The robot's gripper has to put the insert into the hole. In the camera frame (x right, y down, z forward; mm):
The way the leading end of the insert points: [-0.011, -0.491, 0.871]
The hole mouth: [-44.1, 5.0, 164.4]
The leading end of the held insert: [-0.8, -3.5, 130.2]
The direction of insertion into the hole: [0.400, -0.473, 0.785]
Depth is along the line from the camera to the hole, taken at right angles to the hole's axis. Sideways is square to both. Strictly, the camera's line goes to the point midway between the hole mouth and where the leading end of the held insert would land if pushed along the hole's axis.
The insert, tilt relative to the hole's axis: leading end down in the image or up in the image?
up

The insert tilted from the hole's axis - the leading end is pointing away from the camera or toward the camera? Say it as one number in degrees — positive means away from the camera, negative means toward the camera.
18

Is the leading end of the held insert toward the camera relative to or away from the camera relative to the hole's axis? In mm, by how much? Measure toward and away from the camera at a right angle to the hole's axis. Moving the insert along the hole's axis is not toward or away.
toward, 52.0 mm
